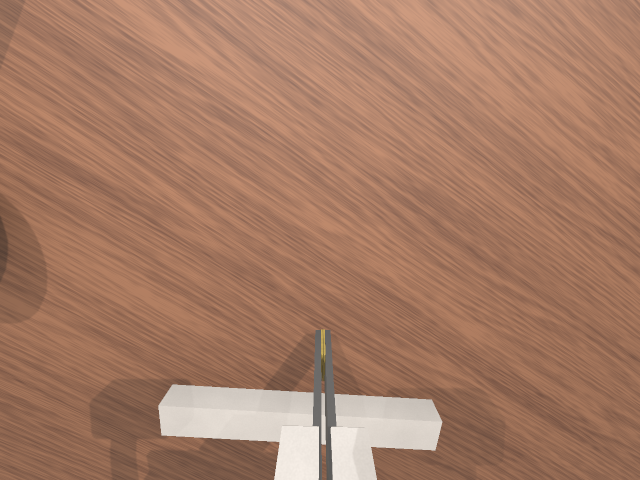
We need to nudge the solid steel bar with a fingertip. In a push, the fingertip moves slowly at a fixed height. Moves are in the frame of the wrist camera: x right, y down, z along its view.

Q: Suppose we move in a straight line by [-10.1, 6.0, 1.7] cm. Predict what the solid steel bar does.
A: It slides, and turns counterclockwise by about 15° (seen from above).
